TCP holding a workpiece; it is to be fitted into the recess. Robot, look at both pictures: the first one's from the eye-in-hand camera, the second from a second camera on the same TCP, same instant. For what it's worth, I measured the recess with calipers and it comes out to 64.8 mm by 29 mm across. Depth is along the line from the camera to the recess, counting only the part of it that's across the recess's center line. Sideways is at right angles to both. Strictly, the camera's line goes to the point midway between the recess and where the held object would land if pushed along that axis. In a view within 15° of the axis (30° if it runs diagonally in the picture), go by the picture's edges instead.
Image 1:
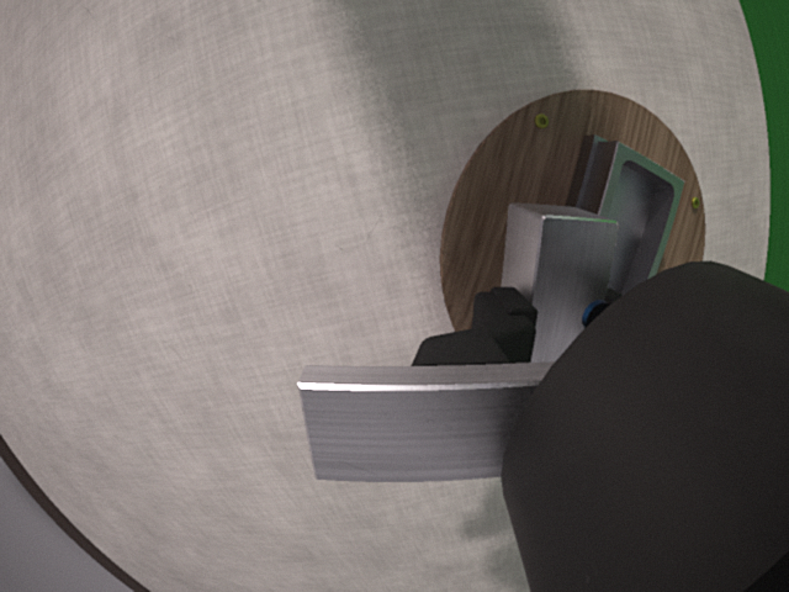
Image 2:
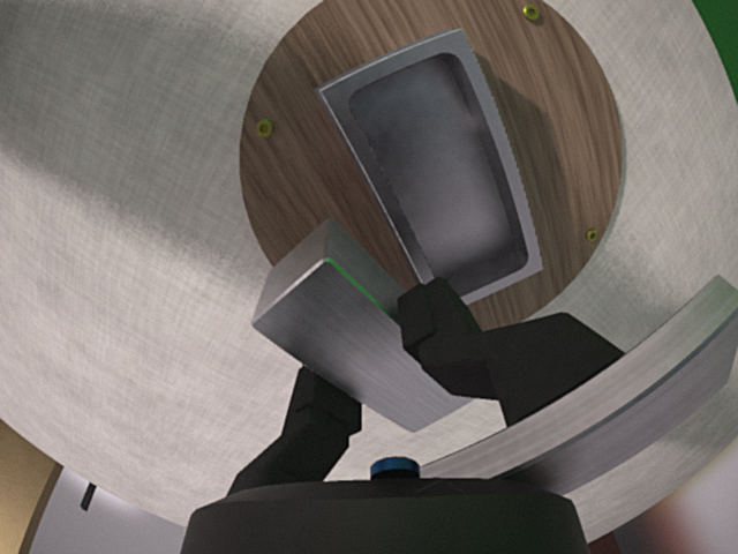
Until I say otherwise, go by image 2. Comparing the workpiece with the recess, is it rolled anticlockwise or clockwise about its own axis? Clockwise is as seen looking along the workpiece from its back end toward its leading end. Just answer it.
anticlockwise

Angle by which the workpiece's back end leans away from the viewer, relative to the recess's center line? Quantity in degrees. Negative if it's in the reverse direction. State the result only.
1

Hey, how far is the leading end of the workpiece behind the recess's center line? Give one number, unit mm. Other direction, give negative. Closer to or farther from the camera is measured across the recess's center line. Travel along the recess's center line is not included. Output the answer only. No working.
26.7

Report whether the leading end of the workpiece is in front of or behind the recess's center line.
behind

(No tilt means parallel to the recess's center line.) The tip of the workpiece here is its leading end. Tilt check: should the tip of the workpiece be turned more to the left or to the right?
right

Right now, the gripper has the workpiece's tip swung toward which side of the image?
Left

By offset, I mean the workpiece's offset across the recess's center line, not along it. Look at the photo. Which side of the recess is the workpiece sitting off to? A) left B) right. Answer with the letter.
A

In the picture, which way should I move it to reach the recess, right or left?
right
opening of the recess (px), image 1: [627, 256]
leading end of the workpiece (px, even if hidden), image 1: [533, 297]
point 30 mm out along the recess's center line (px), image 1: [683, 284]
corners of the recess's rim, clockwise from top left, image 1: [624, 156], [676, 187], [620, 342], [565, 330]
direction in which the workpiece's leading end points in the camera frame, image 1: [-0.06, -0.38, 0.92]
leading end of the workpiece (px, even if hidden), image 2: [373, 314]
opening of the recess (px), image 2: [454, 188]
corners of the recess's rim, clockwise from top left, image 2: [342, 96], [454, 47], [531, 264], [446, 303]
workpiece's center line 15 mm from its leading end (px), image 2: [378, 350]
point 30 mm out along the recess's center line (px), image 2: [500, 236]
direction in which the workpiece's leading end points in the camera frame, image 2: [-0.07, -0.51, 0.86]
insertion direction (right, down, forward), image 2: [-0.04, -0.51, 0.86]
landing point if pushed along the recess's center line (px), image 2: [372, 307]
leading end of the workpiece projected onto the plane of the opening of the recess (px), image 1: [528, 293]
